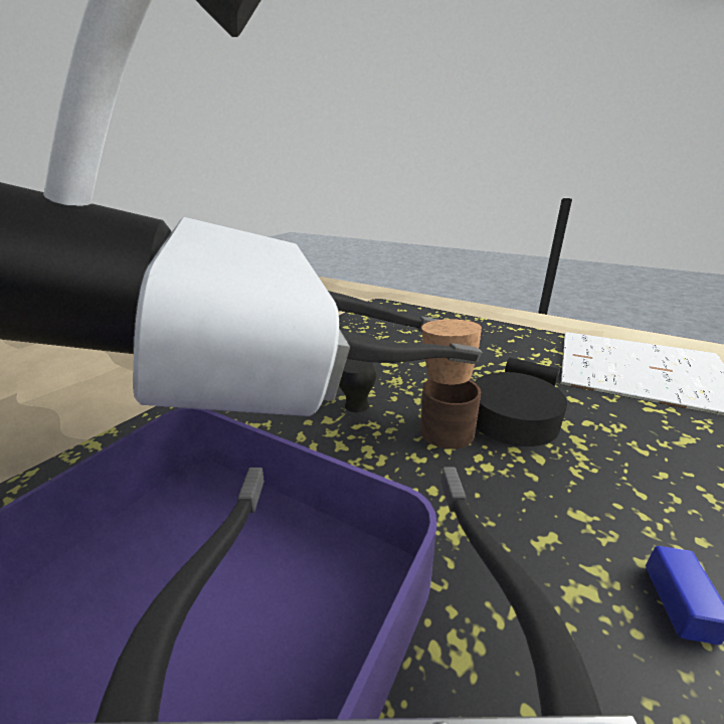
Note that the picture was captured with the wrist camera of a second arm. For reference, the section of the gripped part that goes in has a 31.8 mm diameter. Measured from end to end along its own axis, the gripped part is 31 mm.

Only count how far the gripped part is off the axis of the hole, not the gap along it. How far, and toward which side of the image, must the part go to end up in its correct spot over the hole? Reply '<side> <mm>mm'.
right 2mm

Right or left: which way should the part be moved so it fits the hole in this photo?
right

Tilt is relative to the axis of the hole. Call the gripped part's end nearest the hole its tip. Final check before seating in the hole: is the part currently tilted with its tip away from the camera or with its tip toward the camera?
It is tilted with its tip 5° toward the camera.

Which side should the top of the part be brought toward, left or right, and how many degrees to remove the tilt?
Right, 3°

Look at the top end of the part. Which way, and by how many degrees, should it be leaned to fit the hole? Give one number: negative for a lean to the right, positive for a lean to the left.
-3°

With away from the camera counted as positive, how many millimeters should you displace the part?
3 mm

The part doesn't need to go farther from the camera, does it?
Yes, it does.
